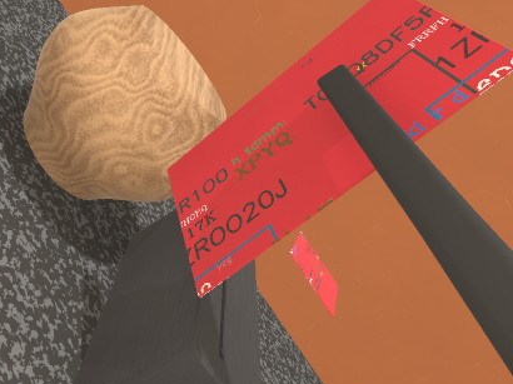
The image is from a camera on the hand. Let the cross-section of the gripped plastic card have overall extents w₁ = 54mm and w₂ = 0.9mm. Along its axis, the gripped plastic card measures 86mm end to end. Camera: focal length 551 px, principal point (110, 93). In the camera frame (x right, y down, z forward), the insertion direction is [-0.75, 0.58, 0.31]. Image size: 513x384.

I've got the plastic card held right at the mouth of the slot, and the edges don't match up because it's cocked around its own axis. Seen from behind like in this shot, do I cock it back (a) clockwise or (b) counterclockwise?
a

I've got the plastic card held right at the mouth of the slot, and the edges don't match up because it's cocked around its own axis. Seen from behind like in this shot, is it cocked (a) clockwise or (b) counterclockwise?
b

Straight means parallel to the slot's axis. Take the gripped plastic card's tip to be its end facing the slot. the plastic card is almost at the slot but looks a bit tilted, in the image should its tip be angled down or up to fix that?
its tip should be angled up.

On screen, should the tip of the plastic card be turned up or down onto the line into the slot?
up

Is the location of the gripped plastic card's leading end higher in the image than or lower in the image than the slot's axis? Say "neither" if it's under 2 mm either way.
higher

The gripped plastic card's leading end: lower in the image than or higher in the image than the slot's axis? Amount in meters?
0.0225 m higher

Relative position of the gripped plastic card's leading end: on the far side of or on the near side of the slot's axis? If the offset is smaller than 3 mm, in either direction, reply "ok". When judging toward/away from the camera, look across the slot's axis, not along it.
near side

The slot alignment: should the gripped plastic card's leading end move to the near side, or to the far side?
far side
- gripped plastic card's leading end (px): (180, 224)
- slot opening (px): (224, 294)
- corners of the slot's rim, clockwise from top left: (225, 248), (227, 251), (223, 357), (219, 353)
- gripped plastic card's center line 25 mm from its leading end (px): (249, 170)
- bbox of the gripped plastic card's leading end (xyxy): [167, 172, 199, 293]
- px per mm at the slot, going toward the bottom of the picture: 3.7
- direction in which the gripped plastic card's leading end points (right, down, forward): [-0.71, 0.65, 0.28]
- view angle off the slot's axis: 70.1 degrees
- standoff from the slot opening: 0.0034 m
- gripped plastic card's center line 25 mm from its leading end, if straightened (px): (254, 177)
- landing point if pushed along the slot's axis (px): (171, 229)
